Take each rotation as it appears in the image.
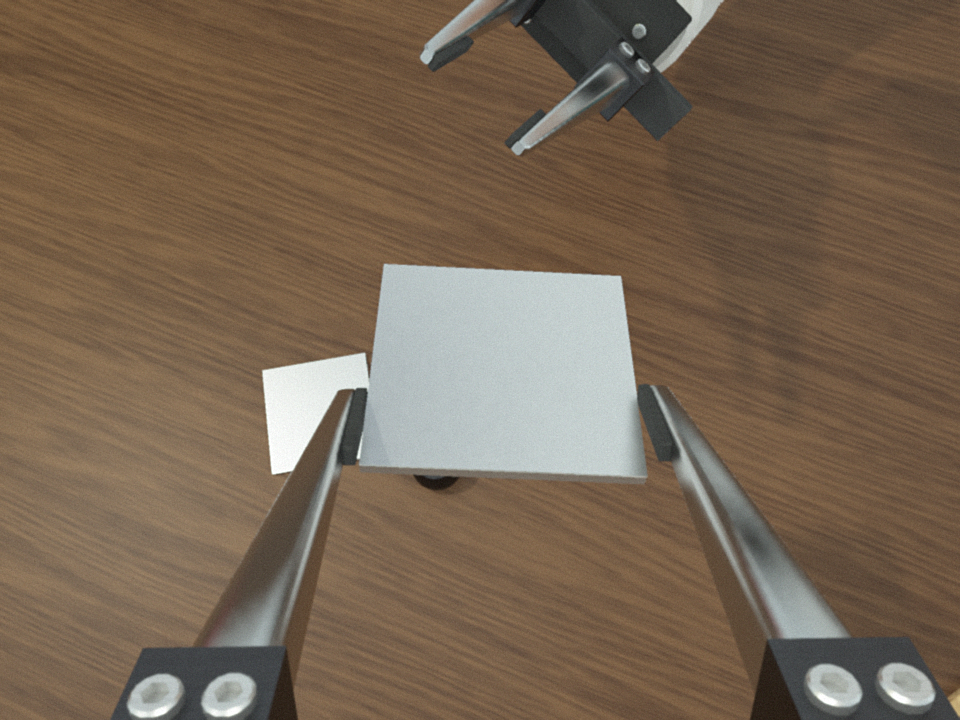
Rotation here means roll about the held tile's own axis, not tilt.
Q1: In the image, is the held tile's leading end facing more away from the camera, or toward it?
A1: Away
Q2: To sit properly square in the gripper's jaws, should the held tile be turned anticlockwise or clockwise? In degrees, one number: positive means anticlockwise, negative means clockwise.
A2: 3
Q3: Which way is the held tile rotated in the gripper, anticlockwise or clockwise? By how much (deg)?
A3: 3 degrees clockwise
